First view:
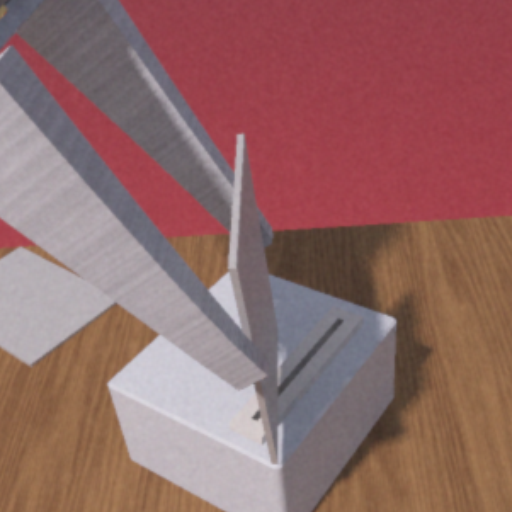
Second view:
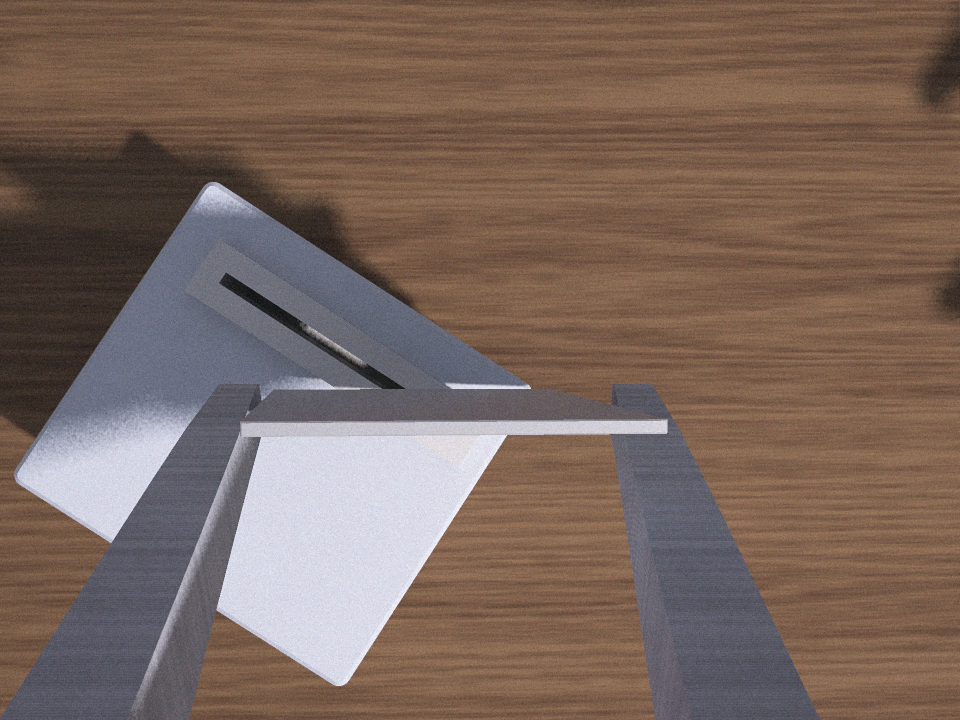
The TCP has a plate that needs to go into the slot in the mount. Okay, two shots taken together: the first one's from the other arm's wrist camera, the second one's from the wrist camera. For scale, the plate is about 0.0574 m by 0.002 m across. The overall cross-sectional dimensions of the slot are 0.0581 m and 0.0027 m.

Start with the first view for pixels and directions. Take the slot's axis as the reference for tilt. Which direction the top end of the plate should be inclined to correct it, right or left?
It should be inclined to the right.
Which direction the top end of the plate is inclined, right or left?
It is inclined to the left.
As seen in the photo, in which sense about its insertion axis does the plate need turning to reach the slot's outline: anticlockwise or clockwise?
clockwise
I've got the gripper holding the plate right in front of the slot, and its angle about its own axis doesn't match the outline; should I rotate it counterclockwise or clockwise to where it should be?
Rotate it 32.9° clockwise.
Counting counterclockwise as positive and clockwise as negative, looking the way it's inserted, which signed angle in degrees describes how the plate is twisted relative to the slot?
32.9°
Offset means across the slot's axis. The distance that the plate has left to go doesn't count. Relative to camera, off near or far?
Near
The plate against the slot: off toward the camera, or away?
toward the camera
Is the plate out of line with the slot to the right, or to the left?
left
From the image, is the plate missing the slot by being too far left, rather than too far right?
Yes
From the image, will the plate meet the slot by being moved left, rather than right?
No
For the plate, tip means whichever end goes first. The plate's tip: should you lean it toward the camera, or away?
toward
